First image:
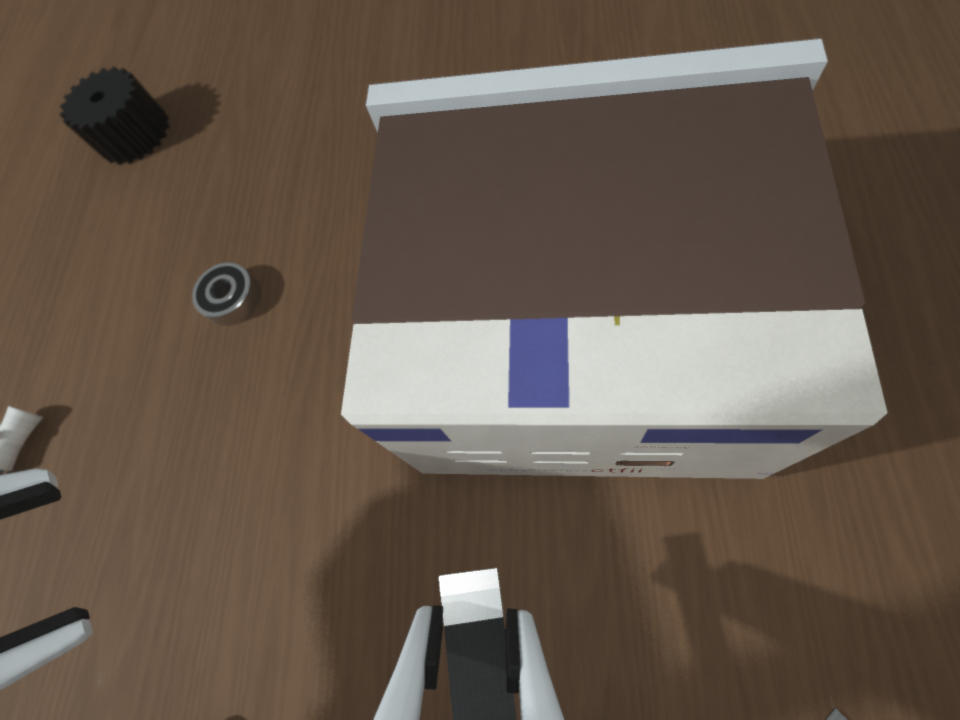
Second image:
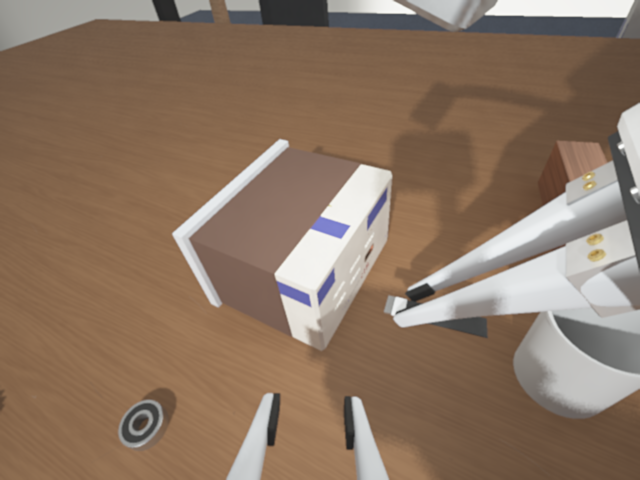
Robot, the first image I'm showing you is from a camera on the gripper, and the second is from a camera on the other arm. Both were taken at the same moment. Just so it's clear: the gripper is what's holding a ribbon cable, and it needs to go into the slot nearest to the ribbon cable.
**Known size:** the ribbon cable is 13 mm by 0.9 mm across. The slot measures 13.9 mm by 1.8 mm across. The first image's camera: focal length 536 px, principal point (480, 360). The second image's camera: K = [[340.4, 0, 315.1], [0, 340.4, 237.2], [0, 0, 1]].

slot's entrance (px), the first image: (472, 452)
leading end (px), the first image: (468, 572)
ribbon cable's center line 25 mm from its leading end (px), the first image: (482, 700)
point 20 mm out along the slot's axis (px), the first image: (469, 536)
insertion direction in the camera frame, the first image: [0.04, -0.93, 0.36]
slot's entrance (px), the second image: (338, 289)
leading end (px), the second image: (386, 304)
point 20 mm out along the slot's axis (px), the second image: (371, 303)
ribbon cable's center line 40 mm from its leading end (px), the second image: (466, 323)
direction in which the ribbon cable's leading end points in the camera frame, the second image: [-0.94, -0.18, 0.30]
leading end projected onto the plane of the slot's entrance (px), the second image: (339, 285)
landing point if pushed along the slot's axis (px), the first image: (473, 449)
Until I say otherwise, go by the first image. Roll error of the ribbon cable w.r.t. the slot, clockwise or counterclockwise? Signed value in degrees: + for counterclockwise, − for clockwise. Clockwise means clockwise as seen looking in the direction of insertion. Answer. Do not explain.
-13
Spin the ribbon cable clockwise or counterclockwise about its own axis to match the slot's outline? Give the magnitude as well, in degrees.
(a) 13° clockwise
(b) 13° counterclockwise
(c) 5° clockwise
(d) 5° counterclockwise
b
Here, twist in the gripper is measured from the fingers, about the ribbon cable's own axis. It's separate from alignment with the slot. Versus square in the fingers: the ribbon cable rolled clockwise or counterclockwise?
clockwise
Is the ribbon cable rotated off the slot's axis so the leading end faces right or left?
left
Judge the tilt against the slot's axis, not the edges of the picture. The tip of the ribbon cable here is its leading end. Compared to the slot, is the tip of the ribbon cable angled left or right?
Left.
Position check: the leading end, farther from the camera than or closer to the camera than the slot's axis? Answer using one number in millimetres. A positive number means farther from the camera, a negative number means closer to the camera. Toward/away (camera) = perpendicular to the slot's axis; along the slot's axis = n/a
-3
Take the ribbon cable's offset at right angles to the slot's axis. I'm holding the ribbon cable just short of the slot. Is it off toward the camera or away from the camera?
It's off toward the camera.
